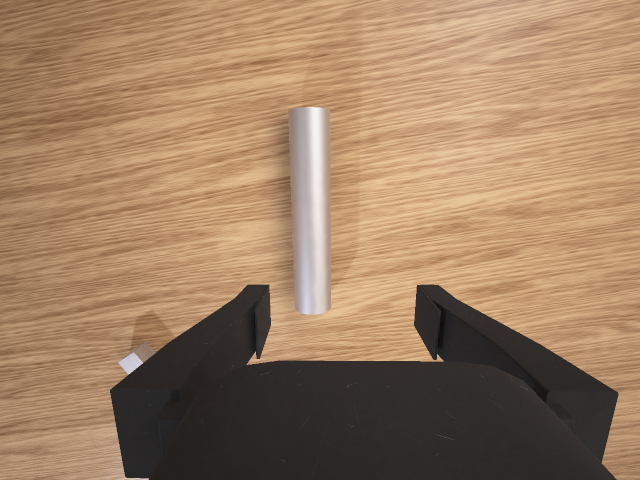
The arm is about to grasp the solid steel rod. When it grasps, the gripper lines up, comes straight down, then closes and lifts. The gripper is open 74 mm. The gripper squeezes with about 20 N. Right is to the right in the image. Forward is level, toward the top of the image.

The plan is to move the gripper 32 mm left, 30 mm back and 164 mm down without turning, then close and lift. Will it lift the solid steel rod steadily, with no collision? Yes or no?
No

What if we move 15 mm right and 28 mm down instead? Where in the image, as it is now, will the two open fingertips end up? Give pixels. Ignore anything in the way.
(303, 285) and (427, 285)

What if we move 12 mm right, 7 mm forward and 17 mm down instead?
(296, 280) and (428, 280)

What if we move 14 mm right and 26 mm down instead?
(300, 286) and (425, 287)

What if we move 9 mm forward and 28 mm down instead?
(277, 270) and (402, 270)
